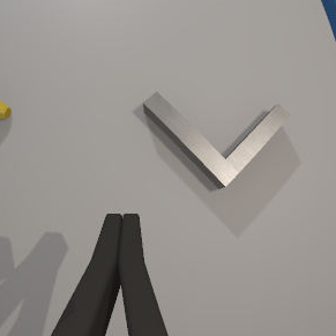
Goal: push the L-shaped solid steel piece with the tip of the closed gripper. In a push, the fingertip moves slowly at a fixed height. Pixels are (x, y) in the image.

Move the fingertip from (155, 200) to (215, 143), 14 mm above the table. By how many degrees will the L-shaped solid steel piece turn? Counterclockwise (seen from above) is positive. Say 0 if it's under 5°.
0
